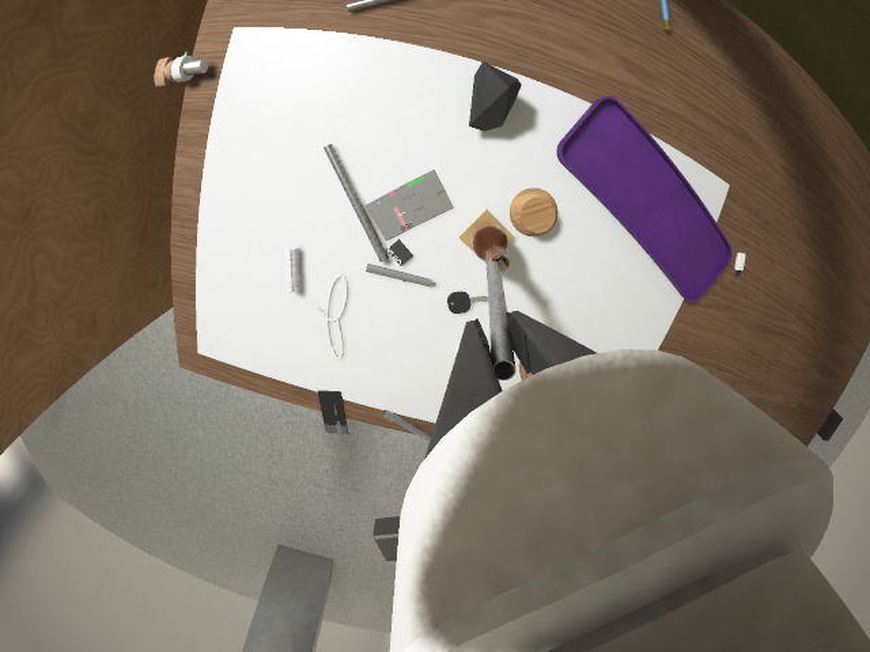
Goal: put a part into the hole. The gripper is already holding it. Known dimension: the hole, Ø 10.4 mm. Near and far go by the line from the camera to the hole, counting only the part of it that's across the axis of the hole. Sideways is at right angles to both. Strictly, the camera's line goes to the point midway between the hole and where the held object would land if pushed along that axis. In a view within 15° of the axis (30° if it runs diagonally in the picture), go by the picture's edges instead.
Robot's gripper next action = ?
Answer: Tilt the part's tail end 4.8° right, pivoting on its tip. Move the part 6 mm right and 4 mm away from the camera. Then guide it straight in.
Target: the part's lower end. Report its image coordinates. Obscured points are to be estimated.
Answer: [492, 267]
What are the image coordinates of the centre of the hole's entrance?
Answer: [500, 263]
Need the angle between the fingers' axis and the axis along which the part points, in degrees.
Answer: 11.9°
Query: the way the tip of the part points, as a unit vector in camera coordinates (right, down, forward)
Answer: [0.12, -0.46, 0.88]
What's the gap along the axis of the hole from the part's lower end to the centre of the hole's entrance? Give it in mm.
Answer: Can't tell exactly from this far: about 7 to 36 mm. A closer look would settle it.
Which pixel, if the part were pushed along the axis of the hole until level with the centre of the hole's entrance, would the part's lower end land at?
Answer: [490, 261]
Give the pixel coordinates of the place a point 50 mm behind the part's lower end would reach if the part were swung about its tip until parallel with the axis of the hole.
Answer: [503, 292]
